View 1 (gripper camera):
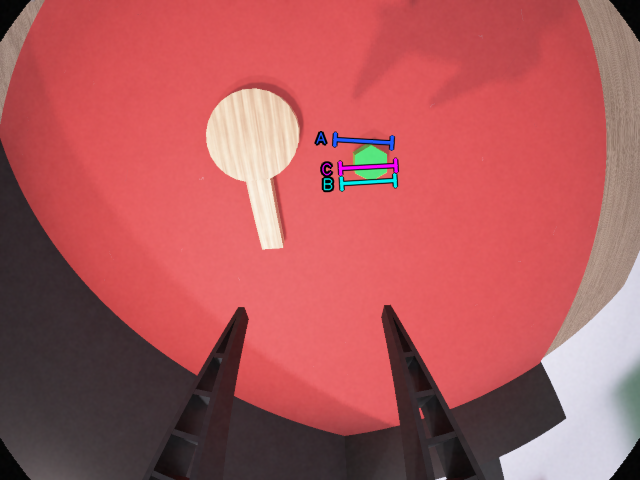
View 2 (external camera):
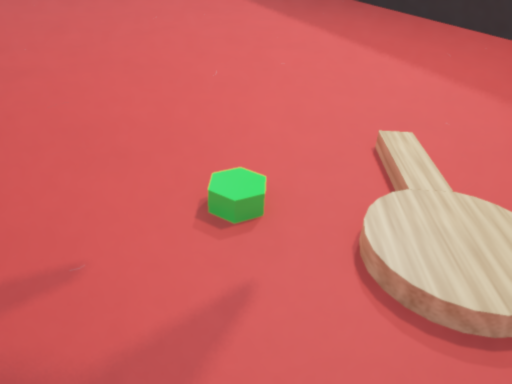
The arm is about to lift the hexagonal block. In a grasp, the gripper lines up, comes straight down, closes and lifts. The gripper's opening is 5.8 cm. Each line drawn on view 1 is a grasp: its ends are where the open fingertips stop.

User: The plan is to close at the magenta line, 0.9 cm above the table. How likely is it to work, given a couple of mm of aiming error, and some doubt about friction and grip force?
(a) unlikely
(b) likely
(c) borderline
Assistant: b
